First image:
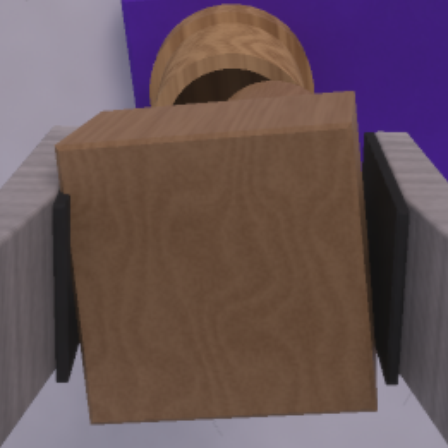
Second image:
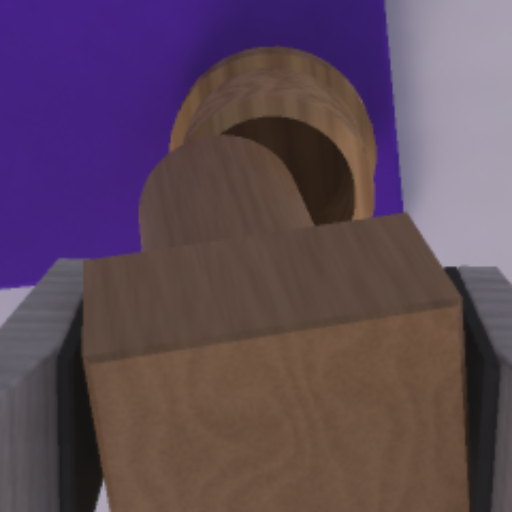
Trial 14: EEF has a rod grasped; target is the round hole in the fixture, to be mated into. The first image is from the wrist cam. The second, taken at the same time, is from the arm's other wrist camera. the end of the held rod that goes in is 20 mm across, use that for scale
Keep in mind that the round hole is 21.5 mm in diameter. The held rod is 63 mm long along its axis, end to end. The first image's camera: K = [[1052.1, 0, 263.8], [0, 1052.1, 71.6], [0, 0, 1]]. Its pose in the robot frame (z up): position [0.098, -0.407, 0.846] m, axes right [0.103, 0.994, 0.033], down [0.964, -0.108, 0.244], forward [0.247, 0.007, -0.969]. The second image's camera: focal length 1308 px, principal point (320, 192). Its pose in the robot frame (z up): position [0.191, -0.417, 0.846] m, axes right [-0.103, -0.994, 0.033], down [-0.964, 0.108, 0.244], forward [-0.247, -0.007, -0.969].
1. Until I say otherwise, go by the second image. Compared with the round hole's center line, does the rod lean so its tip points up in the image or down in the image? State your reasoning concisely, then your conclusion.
Tip at (219, 211)
50 mm back along its center line: (273, 410)
If it were straight, that would be at (196, 361)
The difference has a component of 53.6 px down in the image
At about 10.64 px/mm, that's 53.6 / 10.64 = 5.0 mm
Its tail end leans asin(5.0 / 50) = 6° that way, so its tip points up in the image
Answer: Up
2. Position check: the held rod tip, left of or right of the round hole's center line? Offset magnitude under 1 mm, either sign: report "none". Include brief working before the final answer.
Tip at (219, 211), round hole at (272, 198)
Gap along the axis ≈ 6.3 mm
Pushed straight in, it lands at (221, 199)
Its miss has a component of 50.8 px left
Scale that way ≈ 7.78 px/mm
Offset = 50.8 / 7.78 = 6.5 mm
Answer: Left
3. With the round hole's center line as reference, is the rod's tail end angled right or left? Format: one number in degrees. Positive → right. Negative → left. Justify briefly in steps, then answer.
Tip at (219, 211)
50 mm back along its center line: (273, 410)
If it were straight, that would be at (196, 361)
The difference has a component of 75.7 px right
At about 11.42 px/mm, that's 75.7 / 11.42 = 6.6 mm
Its tail end leans asin(6.6 / 50) = 8° that way, so its tip points left
Answer: 8
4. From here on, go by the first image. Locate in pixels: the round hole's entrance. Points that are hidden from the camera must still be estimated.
(232, 132)
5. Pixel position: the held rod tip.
(274, 143)
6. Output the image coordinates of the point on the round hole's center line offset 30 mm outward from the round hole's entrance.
(233, 199)
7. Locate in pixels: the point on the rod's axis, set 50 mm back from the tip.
(233, 239)
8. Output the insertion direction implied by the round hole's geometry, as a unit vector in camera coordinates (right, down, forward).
[-0.03, -0.24, 0.97]
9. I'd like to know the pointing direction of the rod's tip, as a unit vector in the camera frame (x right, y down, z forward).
[0.10, -0.14, 0.98]
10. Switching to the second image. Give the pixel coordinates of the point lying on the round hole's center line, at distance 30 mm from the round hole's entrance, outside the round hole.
(272, 268)
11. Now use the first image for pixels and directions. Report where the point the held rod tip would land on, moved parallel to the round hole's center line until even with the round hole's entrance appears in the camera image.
(272, 131)
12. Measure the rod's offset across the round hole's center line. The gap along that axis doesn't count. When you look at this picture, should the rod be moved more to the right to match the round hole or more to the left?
left
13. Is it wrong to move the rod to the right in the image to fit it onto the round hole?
Yes
